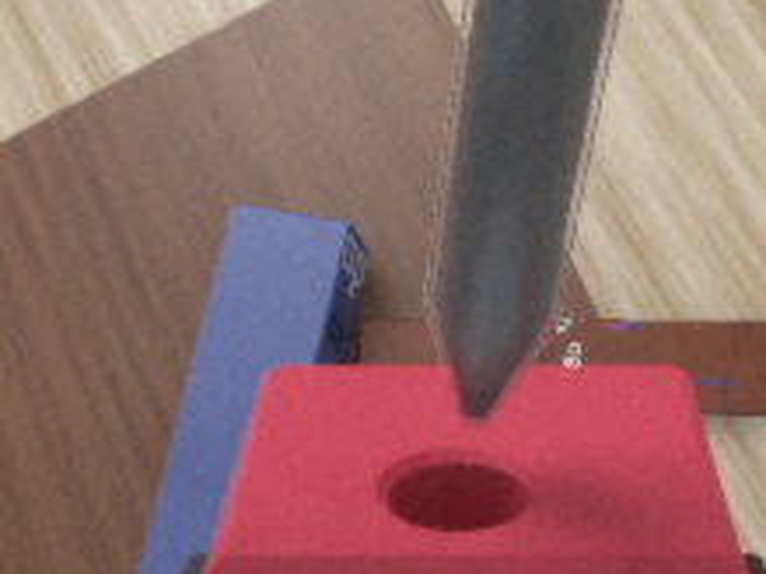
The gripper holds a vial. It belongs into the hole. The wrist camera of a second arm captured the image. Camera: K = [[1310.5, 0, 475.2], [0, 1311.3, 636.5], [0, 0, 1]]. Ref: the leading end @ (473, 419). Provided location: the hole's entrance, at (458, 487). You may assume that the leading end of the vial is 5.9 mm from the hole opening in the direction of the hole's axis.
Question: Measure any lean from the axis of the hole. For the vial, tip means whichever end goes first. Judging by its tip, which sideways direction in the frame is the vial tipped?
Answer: Left
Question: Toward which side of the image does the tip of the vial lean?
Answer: Left
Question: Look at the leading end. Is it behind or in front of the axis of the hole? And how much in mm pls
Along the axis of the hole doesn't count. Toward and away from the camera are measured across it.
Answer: 1.7 mm behind
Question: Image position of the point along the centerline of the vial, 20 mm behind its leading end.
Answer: (509, 201)
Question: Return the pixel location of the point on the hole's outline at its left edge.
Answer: (386, 487)
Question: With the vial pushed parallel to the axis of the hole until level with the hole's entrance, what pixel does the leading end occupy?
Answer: (473, 478)
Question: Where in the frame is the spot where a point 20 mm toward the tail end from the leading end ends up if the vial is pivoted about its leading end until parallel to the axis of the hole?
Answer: (472, 195)
